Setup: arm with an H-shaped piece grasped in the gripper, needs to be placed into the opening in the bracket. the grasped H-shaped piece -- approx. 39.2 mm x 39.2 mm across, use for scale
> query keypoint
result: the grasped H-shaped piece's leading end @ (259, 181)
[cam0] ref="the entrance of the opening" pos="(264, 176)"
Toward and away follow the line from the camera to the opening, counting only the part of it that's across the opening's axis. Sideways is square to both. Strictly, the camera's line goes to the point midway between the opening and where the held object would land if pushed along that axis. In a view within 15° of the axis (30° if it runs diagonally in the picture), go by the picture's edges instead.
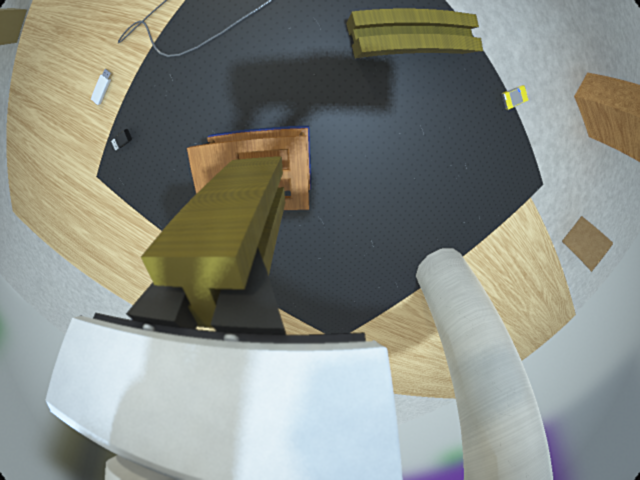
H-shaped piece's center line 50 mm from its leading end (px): (242, 210)
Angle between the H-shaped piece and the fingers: 11.2°
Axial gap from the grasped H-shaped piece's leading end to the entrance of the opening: 12.9 mm
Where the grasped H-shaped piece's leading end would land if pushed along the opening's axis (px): (262, 176)
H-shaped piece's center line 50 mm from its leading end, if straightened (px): (242, 210)

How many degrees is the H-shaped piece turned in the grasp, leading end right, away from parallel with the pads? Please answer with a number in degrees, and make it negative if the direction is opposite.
0.0
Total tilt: 0.0°
